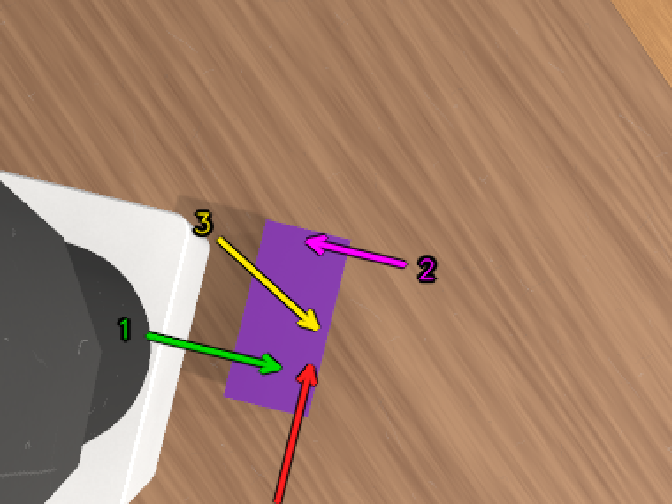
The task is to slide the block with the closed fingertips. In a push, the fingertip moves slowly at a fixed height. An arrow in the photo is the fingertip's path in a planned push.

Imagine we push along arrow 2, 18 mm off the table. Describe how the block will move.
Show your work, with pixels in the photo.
The push goes from (403, 264) to (308, 241).
In the photo, it goes mostly left.
The center of mass is at (288, 318).
The push's line passes above the center of mass.
Pushing left, above the center of mass, turns it counterclockwise.
Answer: It slides, and turns counterclockwise by about 30° (seen from above).
